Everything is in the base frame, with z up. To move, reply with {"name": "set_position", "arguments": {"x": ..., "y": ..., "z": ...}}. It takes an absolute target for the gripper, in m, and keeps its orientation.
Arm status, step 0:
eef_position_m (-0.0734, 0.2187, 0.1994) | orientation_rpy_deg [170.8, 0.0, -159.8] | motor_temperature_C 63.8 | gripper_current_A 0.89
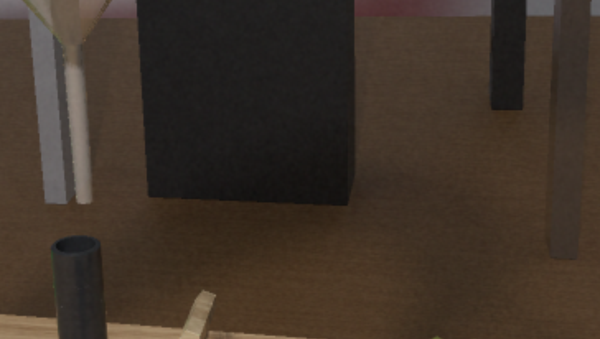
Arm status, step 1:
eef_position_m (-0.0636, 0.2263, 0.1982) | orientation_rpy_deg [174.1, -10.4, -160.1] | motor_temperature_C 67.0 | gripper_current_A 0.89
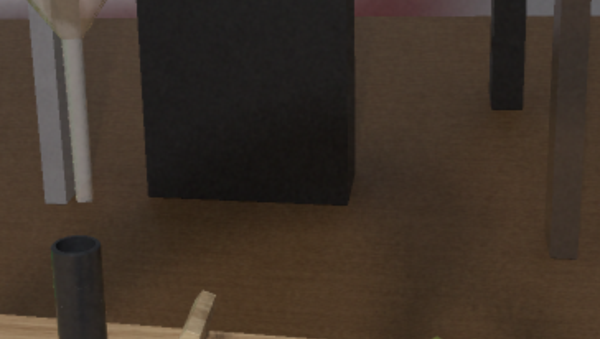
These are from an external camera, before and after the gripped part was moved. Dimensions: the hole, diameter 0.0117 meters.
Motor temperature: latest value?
67.0 C
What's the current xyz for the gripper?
(-0.0636, 0.2263, 0.1982)
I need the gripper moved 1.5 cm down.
{"name": "set_position", "arguments": {"x": -0.0636, "y": 0.2263, "z": 0.1832}}
